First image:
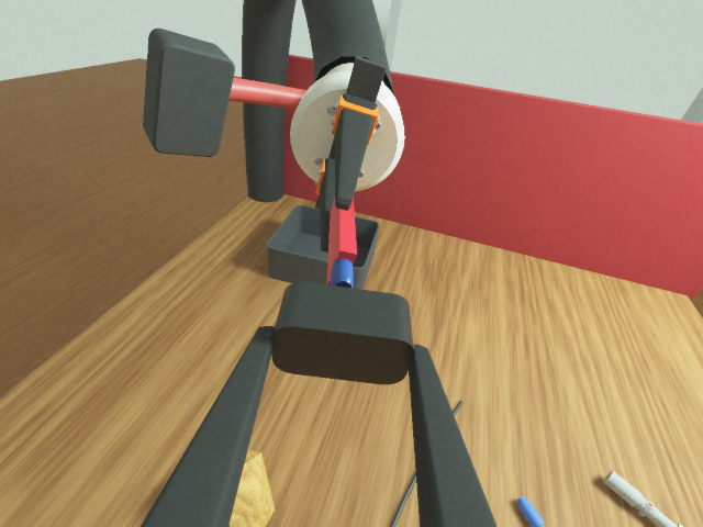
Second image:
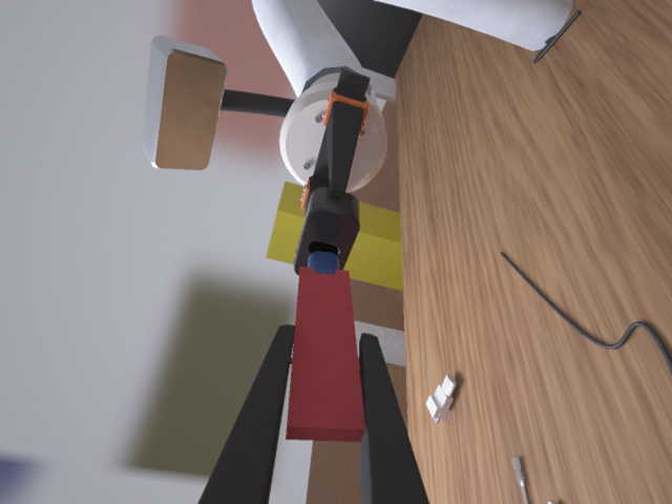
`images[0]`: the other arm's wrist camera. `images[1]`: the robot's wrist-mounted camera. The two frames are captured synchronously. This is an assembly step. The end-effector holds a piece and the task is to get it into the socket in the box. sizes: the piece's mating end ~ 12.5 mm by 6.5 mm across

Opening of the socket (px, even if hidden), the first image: [345, 310]
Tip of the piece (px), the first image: [341, 293]
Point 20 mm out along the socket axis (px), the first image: [348, 269]
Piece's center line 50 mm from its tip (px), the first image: [341, 218]
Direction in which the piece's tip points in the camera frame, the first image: [0.01, 0.59, -0.80]
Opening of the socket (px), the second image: [323, 249]
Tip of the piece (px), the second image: [323, 257]
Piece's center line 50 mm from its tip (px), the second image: [324, 363]
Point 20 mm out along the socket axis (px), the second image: [320, 282]
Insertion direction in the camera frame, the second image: [0.05, -0.62, 0.79]
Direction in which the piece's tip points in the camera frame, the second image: [-0.02, -0.58, 0.81]
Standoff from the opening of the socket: 7 mm
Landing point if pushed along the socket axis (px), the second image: [324, 246]
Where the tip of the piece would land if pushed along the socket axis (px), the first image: [339, 309]
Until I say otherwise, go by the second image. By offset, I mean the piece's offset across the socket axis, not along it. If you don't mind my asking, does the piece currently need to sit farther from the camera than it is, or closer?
farther
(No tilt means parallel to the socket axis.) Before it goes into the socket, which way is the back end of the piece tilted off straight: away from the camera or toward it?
The back end is tilted 3° toward the camera.
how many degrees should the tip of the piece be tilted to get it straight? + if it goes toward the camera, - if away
+3°
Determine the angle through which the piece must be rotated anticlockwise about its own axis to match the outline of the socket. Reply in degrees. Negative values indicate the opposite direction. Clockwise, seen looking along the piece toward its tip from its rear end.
-9
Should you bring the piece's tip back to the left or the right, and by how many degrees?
The right, 4°
